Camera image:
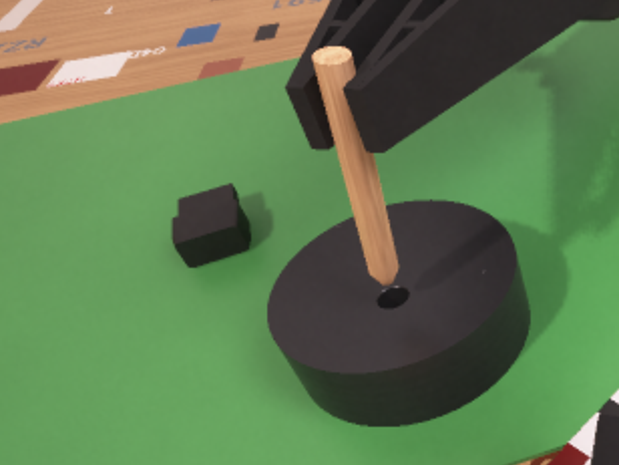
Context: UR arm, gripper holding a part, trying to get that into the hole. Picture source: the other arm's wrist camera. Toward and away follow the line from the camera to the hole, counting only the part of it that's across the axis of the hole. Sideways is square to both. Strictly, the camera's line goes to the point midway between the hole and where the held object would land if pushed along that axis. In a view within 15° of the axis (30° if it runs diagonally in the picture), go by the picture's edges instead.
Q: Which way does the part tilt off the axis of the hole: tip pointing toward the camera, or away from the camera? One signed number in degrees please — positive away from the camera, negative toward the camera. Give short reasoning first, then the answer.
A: Tip at [386, 280]
50 mm back along its center line: [348, 122]
If it were straight, that would be at [317, 119]
The difference has a component of 10.0 px toward the camera
At about 2.16 px/mm, that's 10.0 / 2.16 = 4.6 mm
Its top leans asin(4.6 / 50) = 5° that way, so its tip points away from the camera
Answer: +5
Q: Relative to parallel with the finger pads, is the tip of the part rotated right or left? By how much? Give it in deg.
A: Left, 9°
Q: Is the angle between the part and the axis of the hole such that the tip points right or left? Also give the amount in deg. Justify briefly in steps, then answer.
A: Tip at [386, 280]
50 mm back along its center line: [348, 122]
If it were straight, that would be at [317, 119]
The difference has a component of 27.1 px right
At about 4.67 px/mm, that's 27.1 / 4.67 = 5.8 mm
Its top leans asin(5.8 / 50) = 7° that way, so its tip points left
Answer: Left, 7°
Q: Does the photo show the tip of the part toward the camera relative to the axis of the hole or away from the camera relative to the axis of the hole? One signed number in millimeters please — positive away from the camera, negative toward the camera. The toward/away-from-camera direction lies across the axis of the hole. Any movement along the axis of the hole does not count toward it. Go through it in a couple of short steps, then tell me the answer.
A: Tip at [386, 280], hole at [392, 297]
Gap along the axis ≈ 10.3 mm
Pushed straight in, it lands at [398, 306]
Its miss has a component of 10.8 px toward the camera
Scale that way ≈ 2.32 px/mm
Offset = 10.8 / 2.32 = 4.7 mm
Answer: -4.7
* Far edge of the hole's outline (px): [388, 287]
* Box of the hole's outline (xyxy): [377, 286, 408, 308]
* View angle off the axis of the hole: 50°
